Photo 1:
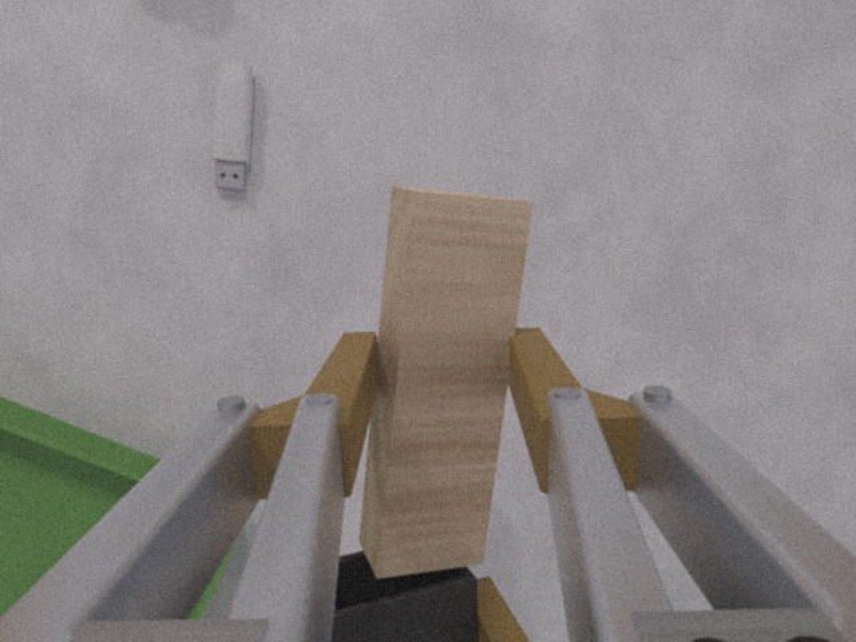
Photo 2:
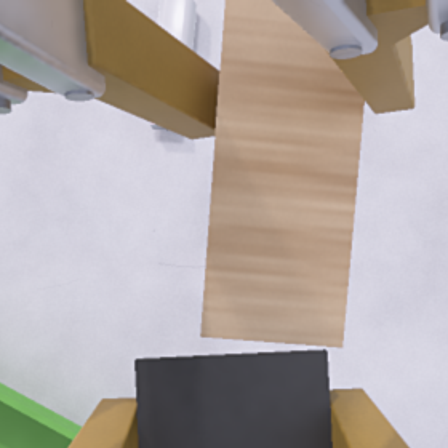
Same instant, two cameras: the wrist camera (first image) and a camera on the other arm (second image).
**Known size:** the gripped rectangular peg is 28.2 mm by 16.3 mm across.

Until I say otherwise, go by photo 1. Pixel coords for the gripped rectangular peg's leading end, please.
(420, 552)
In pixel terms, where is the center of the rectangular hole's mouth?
(390, 569)
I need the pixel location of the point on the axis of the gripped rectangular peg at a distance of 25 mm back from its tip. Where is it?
(430, 463)
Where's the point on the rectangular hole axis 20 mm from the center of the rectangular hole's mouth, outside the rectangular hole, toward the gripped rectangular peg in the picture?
(385, 496)
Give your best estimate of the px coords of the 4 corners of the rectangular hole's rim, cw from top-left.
(318, 565), (433, 537), (464, 574), (338, 608)
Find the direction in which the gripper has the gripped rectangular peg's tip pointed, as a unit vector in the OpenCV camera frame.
[-0.11, 0.97, 0.22]
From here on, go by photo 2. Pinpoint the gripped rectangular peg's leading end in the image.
(268, 340)
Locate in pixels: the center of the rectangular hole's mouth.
(229, 355)
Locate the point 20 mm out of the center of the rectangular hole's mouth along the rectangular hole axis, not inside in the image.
(224, 258)
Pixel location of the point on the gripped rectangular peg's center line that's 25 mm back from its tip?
(278, 218)
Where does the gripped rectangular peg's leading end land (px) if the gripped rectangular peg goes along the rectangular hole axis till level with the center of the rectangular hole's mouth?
(269, 353)
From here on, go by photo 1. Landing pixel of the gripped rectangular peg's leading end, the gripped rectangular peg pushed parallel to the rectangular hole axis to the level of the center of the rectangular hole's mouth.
(420, 561)
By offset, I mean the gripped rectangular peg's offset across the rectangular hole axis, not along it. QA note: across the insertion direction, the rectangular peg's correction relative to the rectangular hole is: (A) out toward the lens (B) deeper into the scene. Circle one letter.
A
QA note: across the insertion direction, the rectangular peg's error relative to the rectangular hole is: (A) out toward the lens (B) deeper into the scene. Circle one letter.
B
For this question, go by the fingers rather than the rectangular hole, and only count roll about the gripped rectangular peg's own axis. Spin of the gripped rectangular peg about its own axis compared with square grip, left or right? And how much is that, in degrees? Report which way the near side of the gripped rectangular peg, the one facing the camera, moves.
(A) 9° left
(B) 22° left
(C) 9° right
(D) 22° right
D
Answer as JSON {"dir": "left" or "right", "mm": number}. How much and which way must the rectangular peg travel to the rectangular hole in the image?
{"dir": "left", "mm": 7.9}
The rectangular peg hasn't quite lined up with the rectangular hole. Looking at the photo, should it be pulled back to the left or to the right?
It should be pulled back to the left.
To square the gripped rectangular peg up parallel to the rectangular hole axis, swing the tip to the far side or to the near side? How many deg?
3° to the near side
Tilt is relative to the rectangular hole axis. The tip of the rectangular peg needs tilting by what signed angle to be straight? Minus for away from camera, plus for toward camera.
+3°
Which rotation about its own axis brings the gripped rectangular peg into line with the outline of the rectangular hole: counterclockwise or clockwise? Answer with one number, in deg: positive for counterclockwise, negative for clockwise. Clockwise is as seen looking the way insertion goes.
0
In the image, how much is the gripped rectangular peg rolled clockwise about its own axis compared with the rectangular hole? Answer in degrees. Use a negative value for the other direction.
0
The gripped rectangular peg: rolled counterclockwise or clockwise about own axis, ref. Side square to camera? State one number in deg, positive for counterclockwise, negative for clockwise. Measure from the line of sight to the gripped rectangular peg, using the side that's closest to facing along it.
24
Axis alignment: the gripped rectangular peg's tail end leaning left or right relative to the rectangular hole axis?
Right
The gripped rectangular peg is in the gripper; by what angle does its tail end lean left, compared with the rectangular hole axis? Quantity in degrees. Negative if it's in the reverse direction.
-8
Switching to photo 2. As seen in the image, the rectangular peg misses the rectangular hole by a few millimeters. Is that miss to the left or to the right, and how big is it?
To the right, 8.3 mm
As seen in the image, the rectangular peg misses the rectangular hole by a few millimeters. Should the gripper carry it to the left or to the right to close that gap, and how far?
To the left, 8.3 mm
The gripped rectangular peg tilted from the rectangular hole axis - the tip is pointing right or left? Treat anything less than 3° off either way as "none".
Left
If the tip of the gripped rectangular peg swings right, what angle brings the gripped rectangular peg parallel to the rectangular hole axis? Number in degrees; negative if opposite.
7
